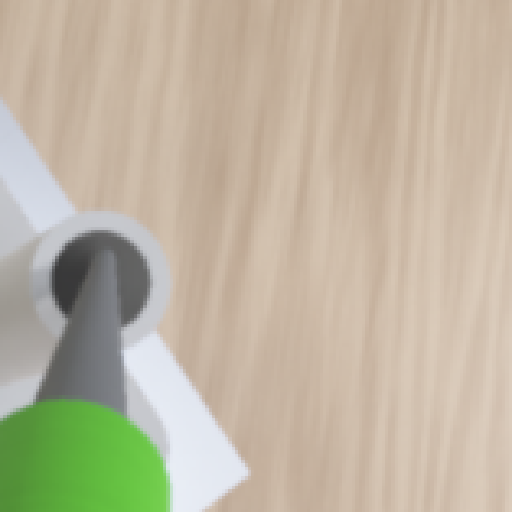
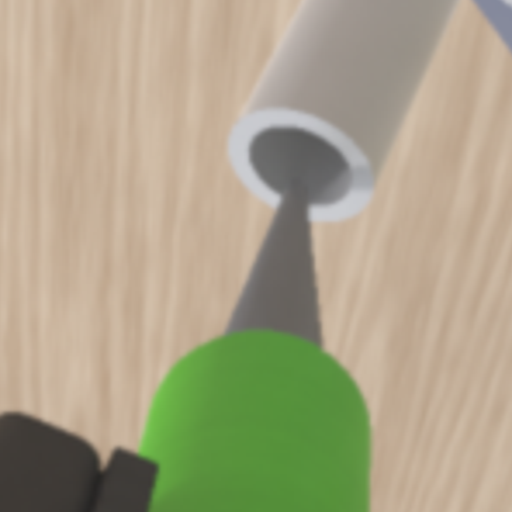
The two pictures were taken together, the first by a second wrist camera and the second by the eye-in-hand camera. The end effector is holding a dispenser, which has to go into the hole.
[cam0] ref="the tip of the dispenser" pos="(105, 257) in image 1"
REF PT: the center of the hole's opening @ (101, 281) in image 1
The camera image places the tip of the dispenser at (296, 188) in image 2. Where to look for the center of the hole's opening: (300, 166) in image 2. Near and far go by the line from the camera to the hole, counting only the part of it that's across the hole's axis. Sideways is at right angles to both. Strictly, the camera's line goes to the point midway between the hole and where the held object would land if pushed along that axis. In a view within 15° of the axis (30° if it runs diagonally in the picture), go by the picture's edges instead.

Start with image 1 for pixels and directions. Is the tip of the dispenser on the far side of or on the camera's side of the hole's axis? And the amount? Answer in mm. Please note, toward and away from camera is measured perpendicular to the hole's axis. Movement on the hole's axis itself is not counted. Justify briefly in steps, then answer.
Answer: Image 1: tip at (105, 257), hole at (101, 281)
Image 2: tip at (296, 188), hole at (300, 166)
Let g be the gap along the axis, d the offset away from image 1's camera, and s the offset downward in image 1
s ≈ -1.7 mm
In image 1 it looks 1.1 mm out along the axis: 0.27 g + 0.96 d + 0.02 s = 1.1
In image 2 it looks 1.7 mm out along the axis: 0.77 g + 0.46 d - 0.45 s = 1.7
Solving: g = 0.6 mm, d = 1.0 mm
So: Far side, 1.0 mm
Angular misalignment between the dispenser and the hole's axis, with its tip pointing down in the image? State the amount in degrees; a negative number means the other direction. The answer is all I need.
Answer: -17
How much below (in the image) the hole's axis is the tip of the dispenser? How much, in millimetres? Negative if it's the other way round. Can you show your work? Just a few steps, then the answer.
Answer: Tip at (105, 257), hole at (101, 281)
Gap along the axis ≈ 0.6 mm
Pushed straight in, it lands at (103, 258)
Its miss has a component of 19.5 px up in the image
Scale that way ≈ 11.42 px/mm
Offset = 19.5 / 11.42 = 1.7 mm
So: -1.7
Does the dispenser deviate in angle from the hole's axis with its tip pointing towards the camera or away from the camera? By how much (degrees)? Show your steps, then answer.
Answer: Tip at (105, 257)
30 mm back along its center line: (81, 402)
If it were straight, that would be at (209, 206)
The difference has a component of 179.6 px towards the camera
At about 13.35 px/mm, that's 179.6 / 13.35 = 13.5 mm
Its back end leans asin(13.5 / 30) = 27° that way, so its tip points away from the camera
So: Away, 27°
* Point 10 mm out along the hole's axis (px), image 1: (131, 267)
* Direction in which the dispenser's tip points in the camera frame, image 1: [0.00, -0.23, 0.97]
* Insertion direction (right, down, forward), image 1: [-0.31, 0.24, 0.92]
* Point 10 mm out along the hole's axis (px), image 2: (256, 255)
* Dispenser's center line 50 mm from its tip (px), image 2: (252, 479)
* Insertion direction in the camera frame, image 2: [0.31, -0.62, 0.72]
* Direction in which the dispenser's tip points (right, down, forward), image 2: [0.00, -0.23, 0.97]
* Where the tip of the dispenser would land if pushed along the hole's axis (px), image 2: (299, 182)
